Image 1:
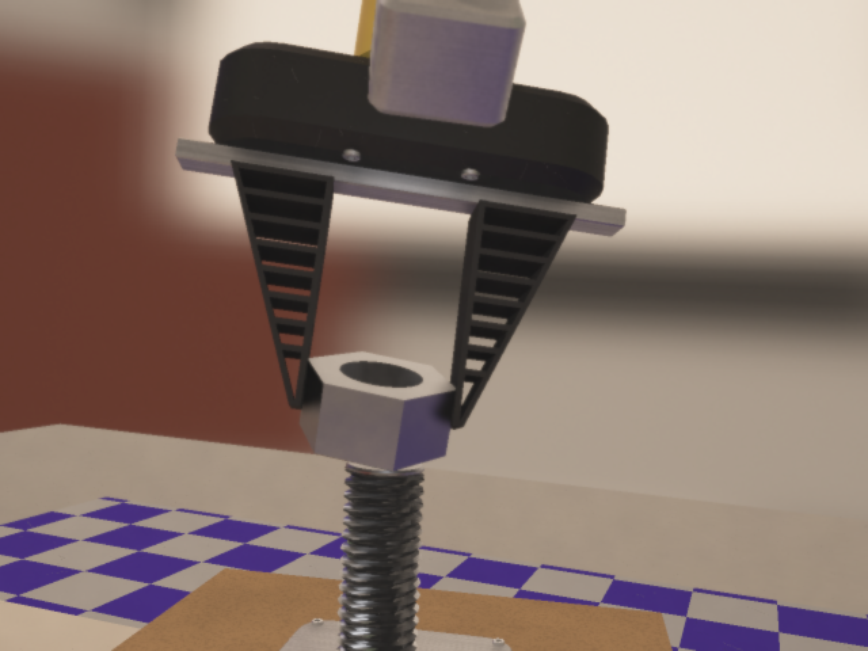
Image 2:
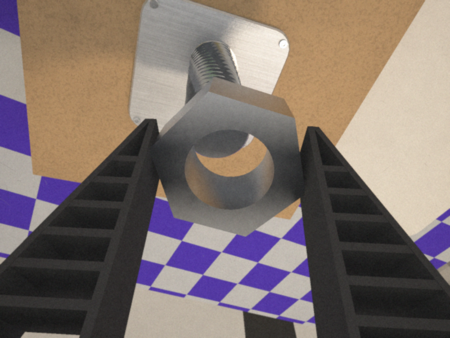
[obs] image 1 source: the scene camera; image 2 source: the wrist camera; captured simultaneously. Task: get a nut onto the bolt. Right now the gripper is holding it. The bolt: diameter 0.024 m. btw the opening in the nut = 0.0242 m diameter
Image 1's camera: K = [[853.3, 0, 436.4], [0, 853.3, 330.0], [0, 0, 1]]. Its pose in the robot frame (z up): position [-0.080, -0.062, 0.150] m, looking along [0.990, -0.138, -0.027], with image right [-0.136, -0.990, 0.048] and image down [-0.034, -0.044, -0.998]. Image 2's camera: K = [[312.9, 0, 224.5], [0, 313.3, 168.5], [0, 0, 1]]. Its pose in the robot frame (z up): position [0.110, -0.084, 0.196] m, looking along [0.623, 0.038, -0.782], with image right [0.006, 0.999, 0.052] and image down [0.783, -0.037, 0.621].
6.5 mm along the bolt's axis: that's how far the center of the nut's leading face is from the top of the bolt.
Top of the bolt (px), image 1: (385,463)
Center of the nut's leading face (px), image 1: (371,440)
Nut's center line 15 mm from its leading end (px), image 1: (378,391)
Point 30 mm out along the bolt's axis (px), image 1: (390,360)
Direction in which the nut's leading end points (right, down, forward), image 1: [-0.16, 0.96, 0.22]
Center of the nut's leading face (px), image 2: (230,144)
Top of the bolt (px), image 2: (216,132)
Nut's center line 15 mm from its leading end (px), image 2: (229,163)
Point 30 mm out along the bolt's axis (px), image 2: (220,191)
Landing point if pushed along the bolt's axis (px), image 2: (229,133)
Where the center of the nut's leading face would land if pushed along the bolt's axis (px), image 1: (370,462)

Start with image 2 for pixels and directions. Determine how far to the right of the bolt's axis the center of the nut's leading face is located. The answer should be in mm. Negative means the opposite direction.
4.3

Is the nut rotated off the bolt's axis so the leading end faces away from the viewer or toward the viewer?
Away

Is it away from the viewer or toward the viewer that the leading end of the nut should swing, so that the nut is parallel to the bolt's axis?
Toward

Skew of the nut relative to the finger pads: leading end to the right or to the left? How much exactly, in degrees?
0 degrees

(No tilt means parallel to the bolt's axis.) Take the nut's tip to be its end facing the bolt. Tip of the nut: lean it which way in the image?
Left

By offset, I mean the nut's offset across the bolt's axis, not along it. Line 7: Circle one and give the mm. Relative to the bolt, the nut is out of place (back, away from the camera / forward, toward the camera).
Back, away from the camera, 1.0 mm

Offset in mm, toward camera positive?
-1.0 mm
